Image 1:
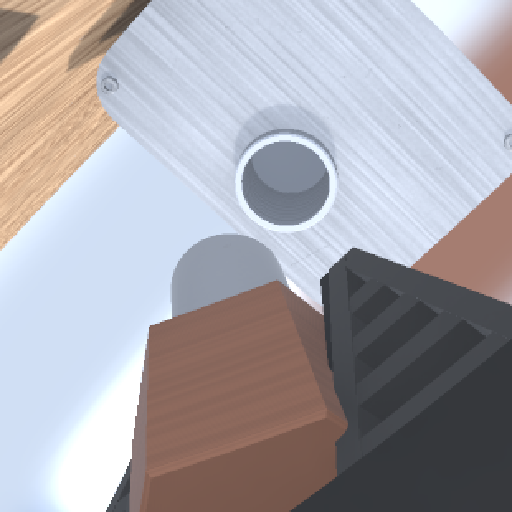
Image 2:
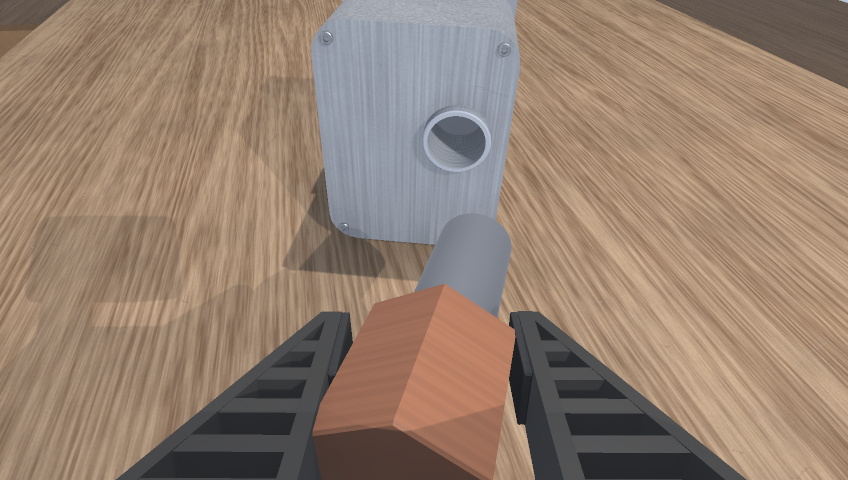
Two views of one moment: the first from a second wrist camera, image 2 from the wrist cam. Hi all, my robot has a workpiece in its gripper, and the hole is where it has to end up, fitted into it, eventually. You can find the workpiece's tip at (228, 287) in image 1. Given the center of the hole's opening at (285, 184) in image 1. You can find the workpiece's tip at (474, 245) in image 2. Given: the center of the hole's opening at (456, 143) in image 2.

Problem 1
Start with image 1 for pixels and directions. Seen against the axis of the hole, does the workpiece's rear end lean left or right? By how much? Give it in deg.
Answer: right, 10 degrees
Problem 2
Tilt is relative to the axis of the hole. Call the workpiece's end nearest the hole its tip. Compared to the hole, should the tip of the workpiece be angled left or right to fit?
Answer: Right.
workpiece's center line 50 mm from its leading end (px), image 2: (424, 398)
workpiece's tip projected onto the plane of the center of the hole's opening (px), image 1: (253, 198)
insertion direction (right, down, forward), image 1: [0.07, -0.34, 0.94]
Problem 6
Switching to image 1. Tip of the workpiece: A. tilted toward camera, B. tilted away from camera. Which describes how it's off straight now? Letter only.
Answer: B
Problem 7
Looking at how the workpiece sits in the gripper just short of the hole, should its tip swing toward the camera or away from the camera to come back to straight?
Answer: Its tip should swing 5° toward the camera.
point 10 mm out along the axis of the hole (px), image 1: (283, 198)
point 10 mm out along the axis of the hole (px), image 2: (454, 158)
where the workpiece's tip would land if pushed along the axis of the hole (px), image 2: (477, 152)
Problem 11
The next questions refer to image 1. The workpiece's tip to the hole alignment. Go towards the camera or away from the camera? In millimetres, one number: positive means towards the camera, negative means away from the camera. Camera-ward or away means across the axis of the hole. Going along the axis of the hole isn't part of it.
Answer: 4.8
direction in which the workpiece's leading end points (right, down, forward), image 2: [0.26, -0.53, 0.81]
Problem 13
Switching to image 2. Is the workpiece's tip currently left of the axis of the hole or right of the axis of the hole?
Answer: right
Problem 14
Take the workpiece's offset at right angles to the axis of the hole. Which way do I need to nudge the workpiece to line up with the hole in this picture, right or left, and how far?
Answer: Left, 7.2 mm
